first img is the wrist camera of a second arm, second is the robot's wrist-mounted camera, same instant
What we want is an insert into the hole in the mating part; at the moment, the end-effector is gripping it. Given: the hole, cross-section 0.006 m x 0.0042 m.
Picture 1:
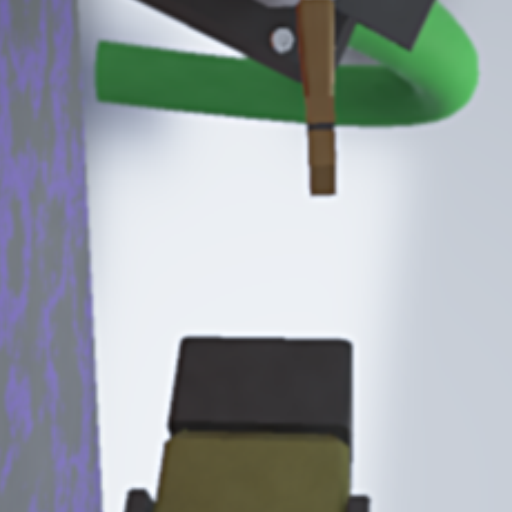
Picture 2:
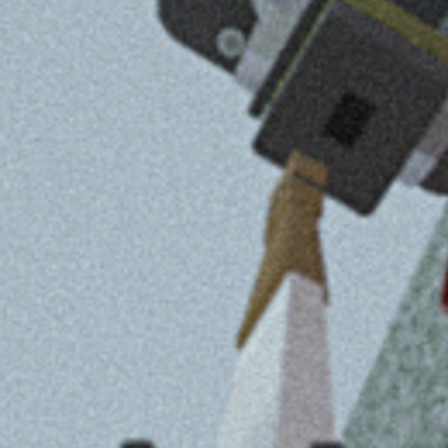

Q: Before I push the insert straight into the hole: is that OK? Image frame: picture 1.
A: Not yet. Tilt the insert's tail end 5 deg right, pivoting on its leading end. Move the insert 3.6 mm left and 1.6 mm away from the camera. Then slide it straight in.
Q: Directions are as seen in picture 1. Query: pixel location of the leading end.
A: (322, 181)
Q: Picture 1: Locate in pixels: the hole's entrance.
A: (273, 392)
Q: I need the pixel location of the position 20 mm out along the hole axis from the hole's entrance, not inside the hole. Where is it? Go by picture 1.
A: (286, 246)
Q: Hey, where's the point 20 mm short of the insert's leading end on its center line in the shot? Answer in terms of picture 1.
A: (317, 71)
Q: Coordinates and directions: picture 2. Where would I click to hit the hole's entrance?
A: (348, 120)
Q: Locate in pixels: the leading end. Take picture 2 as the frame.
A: (298, 179)
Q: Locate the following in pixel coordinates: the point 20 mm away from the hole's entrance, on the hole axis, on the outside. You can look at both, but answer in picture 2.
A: (333, 177)
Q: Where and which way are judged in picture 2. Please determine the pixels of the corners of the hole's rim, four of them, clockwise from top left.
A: (346, 89), (377, 108), (350, 151), (320, 132)
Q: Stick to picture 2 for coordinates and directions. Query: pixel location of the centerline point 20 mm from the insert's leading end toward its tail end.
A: (287, 270)
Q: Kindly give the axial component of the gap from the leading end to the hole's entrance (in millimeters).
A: 29.1 mm
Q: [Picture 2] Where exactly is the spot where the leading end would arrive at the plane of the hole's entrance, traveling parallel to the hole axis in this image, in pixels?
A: (326, 95)
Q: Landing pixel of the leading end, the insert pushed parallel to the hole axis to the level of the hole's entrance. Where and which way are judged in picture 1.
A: (308, 386)
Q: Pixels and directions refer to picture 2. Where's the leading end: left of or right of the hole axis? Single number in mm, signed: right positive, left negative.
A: -3.3
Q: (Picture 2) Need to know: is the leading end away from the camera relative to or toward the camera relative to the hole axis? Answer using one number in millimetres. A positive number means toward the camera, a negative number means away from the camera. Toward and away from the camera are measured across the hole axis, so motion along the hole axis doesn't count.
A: 2.0
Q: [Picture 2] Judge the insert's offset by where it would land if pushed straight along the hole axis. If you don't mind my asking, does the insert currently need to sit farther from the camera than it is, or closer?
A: farther
